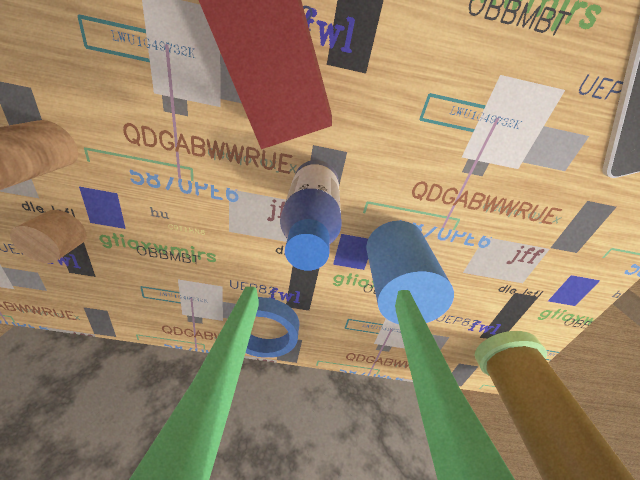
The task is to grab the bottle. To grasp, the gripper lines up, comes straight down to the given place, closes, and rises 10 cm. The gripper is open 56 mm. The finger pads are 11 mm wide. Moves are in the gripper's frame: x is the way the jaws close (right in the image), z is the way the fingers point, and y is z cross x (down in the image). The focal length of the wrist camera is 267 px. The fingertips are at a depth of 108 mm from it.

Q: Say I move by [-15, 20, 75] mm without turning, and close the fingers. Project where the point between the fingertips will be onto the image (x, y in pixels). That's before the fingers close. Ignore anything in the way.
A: [305, 239]

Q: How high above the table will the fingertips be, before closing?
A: 108 mm

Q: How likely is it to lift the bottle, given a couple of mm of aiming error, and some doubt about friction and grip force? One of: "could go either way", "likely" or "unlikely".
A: likely
